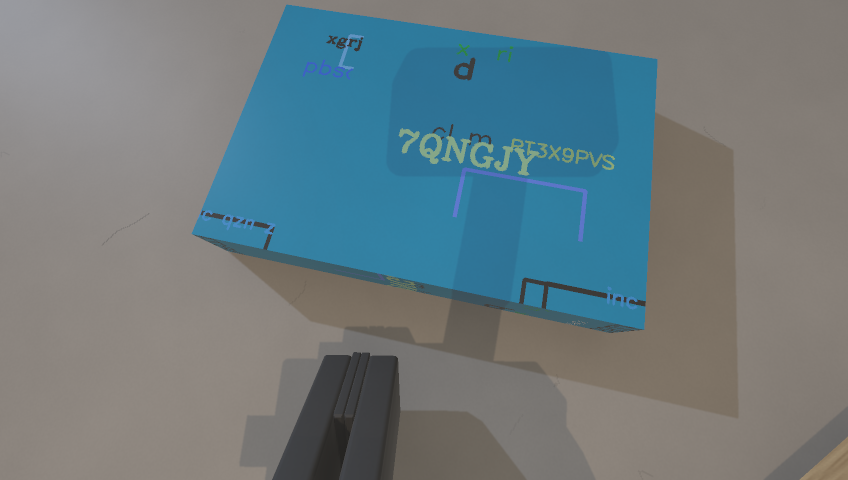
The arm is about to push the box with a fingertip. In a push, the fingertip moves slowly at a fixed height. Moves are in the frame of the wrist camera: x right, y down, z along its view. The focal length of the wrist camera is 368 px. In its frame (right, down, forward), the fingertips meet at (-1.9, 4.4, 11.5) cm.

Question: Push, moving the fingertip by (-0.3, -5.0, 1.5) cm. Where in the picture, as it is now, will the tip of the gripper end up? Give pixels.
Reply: (363, 222)

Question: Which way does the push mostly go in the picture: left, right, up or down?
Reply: up

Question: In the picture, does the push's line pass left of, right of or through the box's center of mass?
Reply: Left of it

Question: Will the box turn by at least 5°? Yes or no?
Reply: Yes
